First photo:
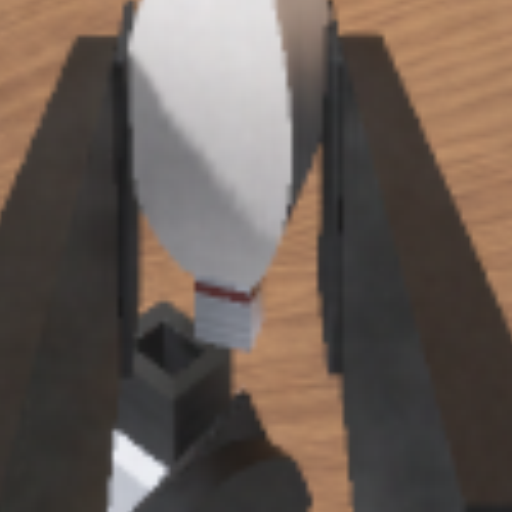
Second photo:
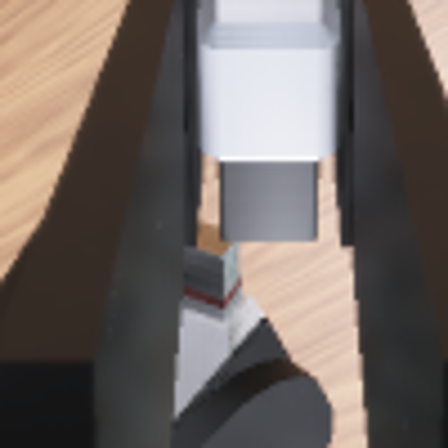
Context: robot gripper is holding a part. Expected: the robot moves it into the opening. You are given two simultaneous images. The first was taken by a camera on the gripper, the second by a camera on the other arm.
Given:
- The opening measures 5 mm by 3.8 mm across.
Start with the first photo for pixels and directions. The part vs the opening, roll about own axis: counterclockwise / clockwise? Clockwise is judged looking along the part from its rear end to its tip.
Counterclockwise
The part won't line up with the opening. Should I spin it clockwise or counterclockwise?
Spin it 26° clockwise.
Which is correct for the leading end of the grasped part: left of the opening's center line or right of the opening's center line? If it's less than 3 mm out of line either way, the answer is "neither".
Right
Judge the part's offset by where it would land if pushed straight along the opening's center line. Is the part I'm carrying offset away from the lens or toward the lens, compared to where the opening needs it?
It's offset toward the lens.
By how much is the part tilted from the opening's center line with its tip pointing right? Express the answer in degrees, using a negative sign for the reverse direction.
0
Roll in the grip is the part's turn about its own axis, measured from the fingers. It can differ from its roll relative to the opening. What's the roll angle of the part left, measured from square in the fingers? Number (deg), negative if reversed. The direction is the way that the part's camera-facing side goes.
18
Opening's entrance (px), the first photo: (167, 348)
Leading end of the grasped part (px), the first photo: (229, 331)
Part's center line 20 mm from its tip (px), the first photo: (228, 143)
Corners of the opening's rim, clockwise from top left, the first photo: (130, 344), (163, 320), (205, 351), (172, 376)
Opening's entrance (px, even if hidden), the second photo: (268, 213)
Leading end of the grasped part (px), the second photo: (209, 237)
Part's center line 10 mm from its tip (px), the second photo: (211, 315)
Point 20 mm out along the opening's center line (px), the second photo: (268, 369)
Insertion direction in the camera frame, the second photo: [0.00, -0.84, -0.55]
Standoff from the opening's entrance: 5 mm
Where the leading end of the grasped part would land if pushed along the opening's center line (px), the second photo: (208, 200)
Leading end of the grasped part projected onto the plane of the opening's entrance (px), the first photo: (229, 371)
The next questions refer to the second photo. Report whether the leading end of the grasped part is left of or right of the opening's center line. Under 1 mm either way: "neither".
Left
